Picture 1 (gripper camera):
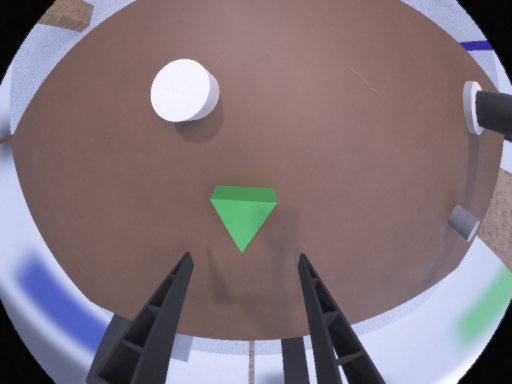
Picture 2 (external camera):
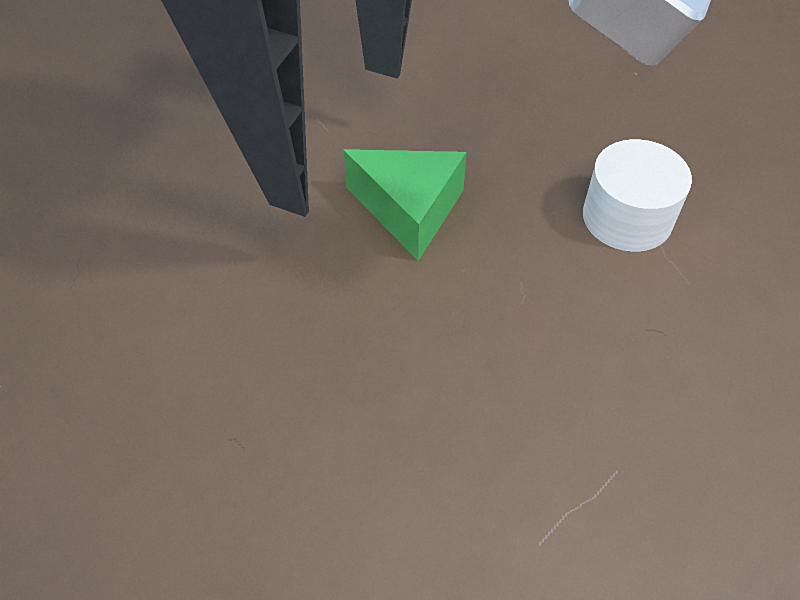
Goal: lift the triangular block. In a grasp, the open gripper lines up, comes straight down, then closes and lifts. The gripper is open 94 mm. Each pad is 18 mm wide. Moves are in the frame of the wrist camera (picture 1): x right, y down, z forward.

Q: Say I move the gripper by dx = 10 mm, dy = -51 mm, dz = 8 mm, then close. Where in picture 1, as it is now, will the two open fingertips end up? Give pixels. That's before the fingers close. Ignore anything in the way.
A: [203, 201] and [309, 201]

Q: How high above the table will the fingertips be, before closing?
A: 10 mm

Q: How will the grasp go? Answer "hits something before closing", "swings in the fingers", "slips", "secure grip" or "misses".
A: secure grip

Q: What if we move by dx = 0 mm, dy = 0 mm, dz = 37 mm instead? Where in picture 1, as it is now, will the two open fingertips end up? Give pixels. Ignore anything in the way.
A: [203, 246] and [290, 247]

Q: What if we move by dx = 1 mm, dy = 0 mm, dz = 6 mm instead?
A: [195, 256] and [299, 258]
